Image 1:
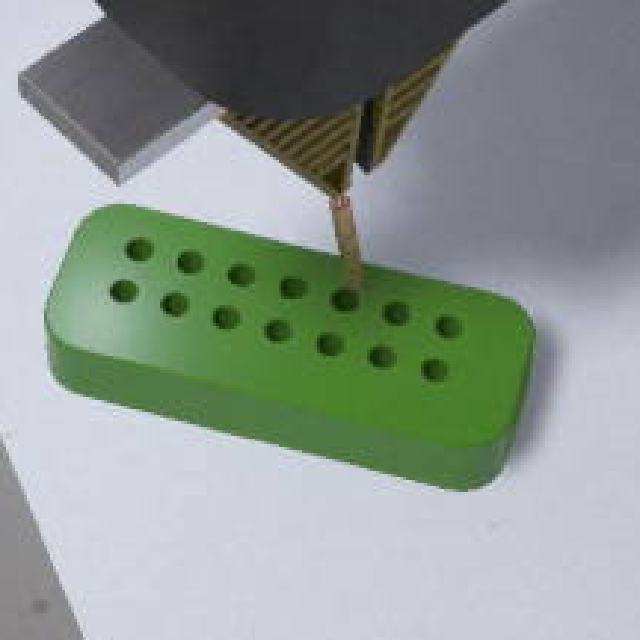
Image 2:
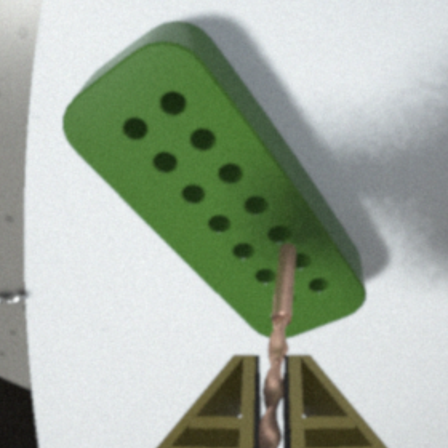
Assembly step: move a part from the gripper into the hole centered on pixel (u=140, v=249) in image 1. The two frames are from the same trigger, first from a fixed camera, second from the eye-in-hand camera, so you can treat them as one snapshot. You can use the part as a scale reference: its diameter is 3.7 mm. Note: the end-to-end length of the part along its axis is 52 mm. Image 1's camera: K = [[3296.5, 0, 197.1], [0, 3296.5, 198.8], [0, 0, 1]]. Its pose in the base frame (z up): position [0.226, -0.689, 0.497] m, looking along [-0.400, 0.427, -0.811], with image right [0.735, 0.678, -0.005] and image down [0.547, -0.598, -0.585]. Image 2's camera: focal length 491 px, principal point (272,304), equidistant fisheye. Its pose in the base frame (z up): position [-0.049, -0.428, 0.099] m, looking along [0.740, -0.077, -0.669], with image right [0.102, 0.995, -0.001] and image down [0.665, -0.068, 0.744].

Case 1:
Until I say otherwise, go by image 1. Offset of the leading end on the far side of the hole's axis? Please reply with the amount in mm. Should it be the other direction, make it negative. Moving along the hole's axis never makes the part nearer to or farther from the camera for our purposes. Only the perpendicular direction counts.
-10
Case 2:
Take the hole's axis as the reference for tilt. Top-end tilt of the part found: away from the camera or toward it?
The top end is tilted 3° away from the camera.
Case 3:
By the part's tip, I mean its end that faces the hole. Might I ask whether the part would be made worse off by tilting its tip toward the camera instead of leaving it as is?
Yes
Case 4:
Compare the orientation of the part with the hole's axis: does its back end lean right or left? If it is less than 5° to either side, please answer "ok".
Left
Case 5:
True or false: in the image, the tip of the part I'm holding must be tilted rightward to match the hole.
False
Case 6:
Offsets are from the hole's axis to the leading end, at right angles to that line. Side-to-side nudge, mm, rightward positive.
-38 mm
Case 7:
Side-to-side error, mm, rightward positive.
38 mm
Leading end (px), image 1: (356,283)
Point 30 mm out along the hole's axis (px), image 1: (136,148)
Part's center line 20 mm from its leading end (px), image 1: (341,212)
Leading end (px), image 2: (287,249)
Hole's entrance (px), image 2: (173,103)
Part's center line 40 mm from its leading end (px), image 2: (274,391)
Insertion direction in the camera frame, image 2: [0.00, -0.74, 0.67]
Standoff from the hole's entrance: 4 mm
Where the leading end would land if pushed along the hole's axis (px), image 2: (287,237)
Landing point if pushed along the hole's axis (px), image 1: (355,296)
